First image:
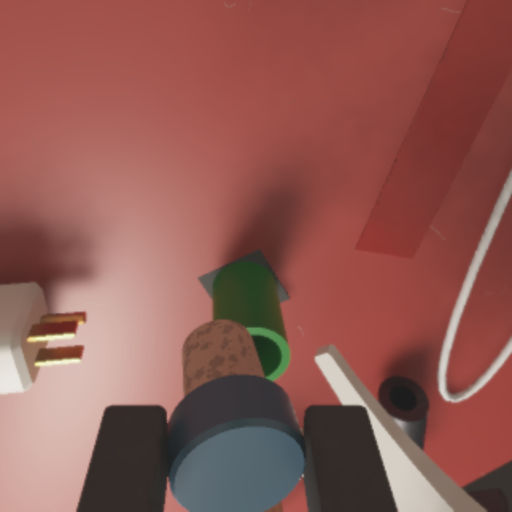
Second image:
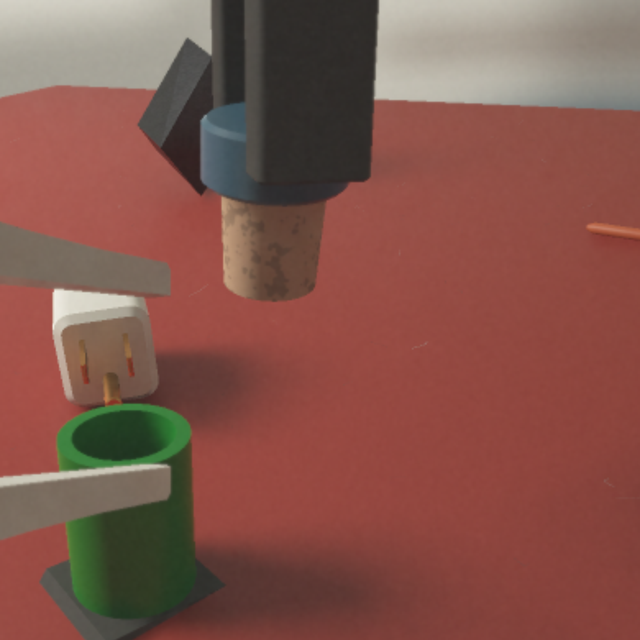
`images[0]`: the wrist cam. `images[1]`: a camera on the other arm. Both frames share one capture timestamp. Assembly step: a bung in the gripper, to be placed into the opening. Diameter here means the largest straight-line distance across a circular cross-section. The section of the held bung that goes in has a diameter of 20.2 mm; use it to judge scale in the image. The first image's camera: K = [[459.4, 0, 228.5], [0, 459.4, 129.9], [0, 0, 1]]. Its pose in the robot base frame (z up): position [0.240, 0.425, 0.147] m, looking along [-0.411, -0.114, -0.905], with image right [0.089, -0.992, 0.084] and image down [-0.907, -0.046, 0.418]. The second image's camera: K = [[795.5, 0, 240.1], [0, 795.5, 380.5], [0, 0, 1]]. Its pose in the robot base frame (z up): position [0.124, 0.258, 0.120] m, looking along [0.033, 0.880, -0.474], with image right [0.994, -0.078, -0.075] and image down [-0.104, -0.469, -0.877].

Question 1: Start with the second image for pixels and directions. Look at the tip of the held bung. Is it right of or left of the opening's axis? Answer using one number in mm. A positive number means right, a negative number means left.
30.3

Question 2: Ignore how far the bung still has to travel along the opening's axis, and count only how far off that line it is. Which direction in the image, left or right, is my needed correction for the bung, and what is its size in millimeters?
Left, 30.3 mm

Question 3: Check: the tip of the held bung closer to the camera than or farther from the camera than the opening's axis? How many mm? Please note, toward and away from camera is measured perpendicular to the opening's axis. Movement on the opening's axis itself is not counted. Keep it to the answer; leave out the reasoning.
15.1 mm farther

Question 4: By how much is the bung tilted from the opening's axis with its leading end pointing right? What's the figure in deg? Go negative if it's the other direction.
-1

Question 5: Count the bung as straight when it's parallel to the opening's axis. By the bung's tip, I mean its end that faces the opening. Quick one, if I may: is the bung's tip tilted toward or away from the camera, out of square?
Away

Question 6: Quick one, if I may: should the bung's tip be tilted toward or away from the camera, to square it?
Toward
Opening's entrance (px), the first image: (251, 358)
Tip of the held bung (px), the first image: (217, 348)
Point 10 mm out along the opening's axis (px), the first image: (254, 383)
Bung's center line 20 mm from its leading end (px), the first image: (230, 417)
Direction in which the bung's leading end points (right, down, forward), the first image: [-0.16, -0.33, 0.93]
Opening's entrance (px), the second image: (124, 433)
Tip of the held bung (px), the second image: (269, 281)
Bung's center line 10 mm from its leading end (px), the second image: (271, 235)
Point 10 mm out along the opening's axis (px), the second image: (120, 389)
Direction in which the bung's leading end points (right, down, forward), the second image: [-0.03, 0.85, 0.53]
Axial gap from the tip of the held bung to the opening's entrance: 26.4 mm
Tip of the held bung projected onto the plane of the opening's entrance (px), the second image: (268, 396)
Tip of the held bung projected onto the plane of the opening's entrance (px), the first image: (216, 283)

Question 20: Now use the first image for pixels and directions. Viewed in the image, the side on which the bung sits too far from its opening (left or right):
Left
